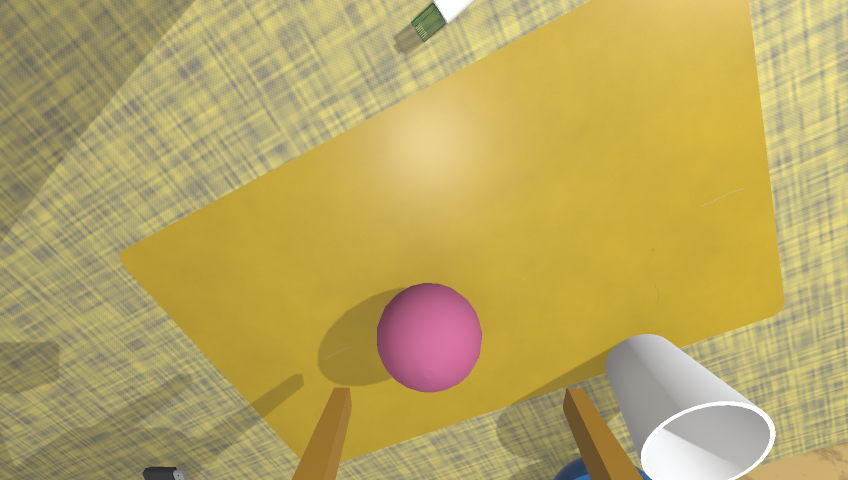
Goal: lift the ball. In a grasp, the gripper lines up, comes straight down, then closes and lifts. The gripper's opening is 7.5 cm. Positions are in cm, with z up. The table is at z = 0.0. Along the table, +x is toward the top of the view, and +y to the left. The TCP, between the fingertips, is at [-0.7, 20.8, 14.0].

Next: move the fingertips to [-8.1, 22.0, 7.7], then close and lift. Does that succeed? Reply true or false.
false
